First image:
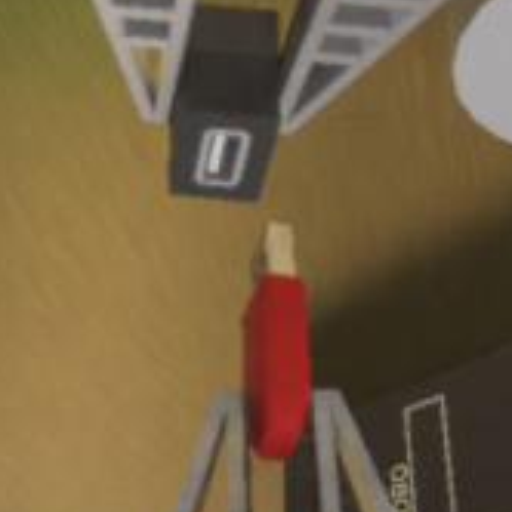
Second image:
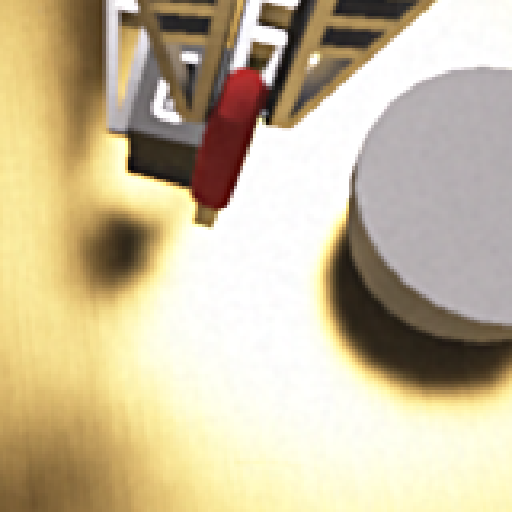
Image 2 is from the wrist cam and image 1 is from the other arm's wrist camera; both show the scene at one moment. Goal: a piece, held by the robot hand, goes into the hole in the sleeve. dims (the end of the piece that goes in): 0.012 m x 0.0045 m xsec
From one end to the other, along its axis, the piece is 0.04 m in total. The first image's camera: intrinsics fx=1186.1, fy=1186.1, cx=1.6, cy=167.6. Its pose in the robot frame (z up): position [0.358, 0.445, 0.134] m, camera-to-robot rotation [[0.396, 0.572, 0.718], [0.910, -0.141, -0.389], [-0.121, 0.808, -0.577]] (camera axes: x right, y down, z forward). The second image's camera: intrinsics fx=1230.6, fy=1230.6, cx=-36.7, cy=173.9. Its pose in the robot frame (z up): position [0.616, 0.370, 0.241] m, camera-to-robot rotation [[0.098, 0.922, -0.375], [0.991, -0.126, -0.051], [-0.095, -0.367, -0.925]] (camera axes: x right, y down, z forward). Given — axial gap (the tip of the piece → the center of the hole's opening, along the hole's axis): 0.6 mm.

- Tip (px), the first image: [270, 243]
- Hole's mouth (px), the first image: [221, 158]
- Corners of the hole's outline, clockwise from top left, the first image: [211, 133], [243, 136], [231, 182], [201, 179]
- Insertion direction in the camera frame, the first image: [0.12, -0.80, 0.59]
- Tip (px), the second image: [212, 202]
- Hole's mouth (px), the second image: [179, 86]
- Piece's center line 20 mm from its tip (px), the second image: [225, 152]
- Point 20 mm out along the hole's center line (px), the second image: [187, 38]
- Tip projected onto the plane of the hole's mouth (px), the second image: [212, 203]
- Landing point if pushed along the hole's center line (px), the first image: [270, 240]
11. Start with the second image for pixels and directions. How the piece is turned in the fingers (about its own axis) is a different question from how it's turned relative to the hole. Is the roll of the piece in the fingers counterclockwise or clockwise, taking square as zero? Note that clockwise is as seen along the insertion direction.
Clockwise
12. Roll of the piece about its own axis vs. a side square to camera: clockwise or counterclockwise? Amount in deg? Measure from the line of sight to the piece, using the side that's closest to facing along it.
Clockwise, 5°
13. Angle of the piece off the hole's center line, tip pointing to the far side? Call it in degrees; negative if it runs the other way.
-5
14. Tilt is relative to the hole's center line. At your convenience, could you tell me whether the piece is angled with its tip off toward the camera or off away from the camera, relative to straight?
Toward
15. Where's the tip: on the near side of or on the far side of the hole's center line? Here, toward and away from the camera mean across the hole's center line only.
Near side
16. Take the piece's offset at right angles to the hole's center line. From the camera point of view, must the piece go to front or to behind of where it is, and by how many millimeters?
To behind, 23.2 mm
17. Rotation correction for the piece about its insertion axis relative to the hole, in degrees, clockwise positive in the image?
-5
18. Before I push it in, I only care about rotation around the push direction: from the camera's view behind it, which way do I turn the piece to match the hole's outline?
Counterclockwise
